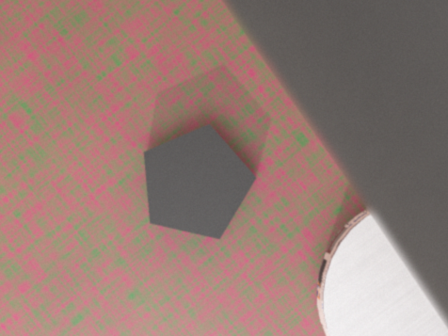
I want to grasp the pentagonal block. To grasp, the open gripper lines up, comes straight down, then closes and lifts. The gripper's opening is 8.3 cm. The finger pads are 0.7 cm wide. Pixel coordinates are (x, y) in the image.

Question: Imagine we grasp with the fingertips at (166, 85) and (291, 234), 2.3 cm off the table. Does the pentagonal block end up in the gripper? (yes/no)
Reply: no
